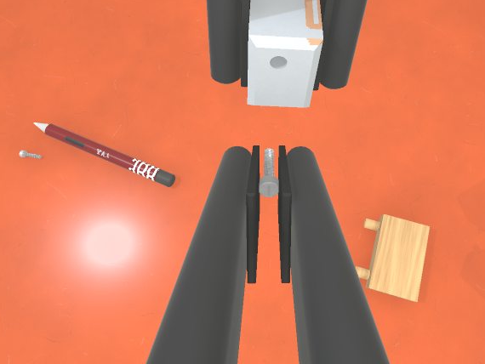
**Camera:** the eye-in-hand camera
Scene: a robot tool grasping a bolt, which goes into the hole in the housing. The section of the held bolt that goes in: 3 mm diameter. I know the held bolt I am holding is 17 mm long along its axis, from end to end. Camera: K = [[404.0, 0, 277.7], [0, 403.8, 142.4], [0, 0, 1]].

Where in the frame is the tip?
(269, 151)
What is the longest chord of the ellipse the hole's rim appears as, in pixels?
17 px
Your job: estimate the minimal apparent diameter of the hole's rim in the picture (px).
13 px
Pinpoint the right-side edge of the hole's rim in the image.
(287, 62)
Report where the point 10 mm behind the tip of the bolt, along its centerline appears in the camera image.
(269, 174)
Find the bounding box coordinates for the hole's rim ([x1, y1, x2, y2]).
[269, 56, 287, 68]
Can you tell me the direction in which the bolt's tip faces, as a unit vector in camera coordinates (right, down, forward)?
[-0.02, -0.61, 0.79]
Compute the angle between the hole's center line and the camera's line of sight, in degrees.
43.6°
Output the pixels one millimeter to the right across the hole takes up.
4.2
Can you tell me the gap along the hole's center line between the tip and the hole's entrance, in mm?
3.7 mm
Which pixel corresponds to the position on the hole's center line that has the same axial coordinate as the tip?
(278, 73)
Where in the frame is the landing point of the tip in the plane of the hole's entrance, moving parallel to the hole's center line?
(269, 141)
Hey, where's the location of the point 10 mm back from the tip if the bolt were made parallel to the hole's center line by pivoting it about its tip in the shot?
(268, 180)
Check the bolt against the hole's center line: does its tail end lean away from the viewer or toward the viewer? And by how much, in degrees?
toward, 17.2°
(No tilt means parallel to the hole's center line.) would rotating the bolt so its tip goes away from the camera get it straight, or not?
no
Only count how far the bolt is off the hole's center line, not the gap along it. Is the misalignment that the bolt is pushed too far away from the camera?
Yes
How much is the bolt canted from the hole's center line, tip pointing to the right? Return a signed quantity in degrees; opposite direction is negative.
-0.6
